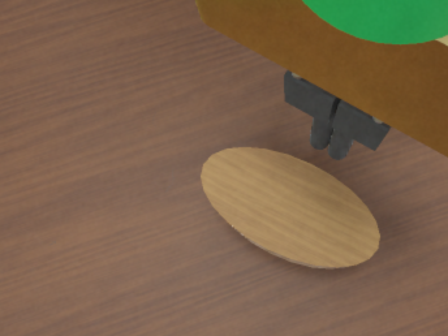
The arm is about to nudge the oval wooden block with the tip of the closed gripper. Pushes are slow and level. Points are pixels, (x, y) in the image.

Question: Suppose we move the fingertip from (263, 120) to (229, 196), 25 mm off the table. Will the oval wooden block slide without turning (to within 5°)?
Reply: No.

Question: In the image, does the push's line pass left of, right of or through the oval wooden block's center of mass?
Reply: Left of it

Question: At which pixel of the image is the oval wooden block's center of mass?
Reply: (289, 211)

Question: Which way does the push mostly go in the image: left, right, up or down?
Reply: down
